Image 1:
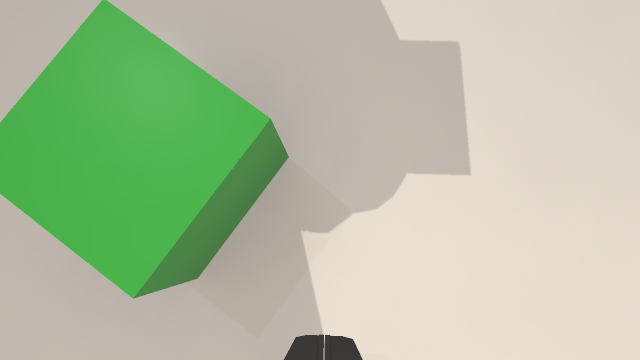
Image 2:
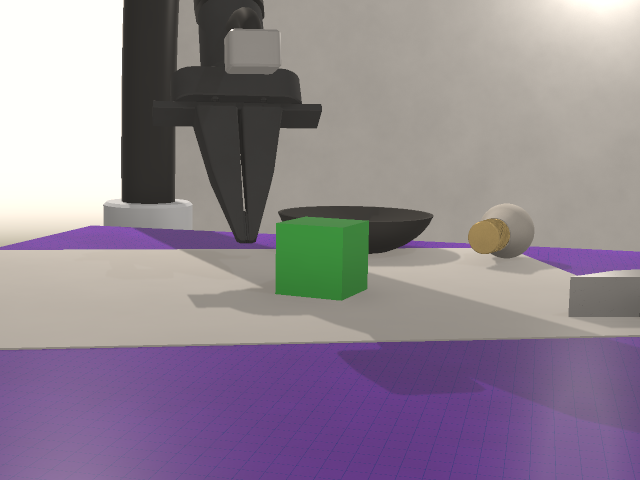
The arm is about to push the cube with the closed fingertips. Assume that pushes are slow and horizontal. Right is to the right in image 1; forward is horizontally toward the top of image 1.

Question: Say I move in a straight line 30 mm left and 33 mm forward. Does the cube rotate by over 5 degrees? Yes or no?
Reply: No

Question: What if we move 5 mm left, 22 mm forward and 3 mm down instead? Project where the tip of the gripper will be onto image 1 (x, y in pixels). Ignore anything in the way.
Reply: (303, 244)

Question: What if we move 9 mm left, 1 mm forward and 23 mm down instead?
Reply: (293, 319)

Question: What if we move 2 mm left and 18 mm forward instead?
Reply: (316, 264)
